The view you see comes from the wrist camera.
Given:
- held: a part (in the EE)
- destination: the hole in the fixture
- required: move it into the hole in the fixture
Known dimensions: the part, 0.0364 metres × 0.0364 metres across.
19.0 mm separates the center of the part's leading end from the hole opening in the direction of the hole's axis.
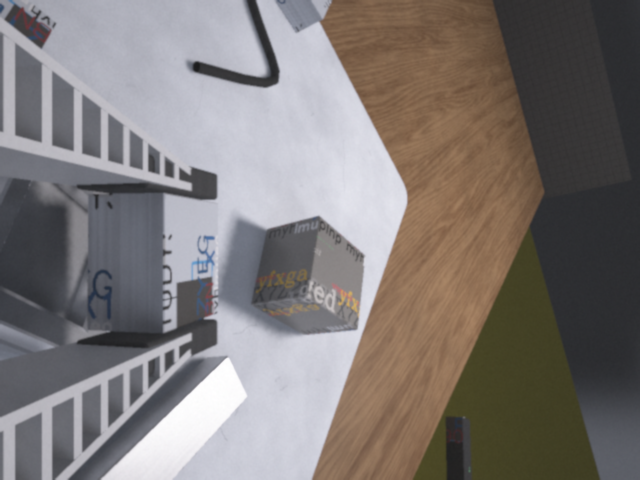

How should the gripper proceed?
Swing the part's back end 4° towards the camera, pivoting on its leading end. Twist it 28° clockwise, as seen from its back end. Shift the part 3.9 mm up in the image and 2.0 mm towards the camera. Then guide it straight in.

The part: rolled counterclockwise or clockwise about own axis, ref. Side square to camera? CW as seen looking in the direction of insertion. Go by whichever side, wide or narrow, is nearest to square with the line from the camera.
counterclockwise

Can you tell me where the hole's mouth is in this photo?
(67, 246)

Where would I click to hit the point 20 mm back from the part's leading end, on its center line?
(187, 260)

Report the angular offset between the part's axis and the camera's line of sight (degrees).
58°

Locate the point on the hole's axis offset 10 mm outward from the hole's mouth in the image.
(95, 246)

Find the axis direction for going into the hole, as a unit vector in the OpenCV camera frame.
[-0.97, 0.00, 0.25]

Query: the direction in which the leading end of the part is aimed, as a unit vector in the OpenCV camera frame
[-0.98, 0.00, 0.19]

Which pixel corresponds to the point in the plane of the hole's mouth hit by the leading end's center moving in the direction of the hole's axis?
(72, 259)
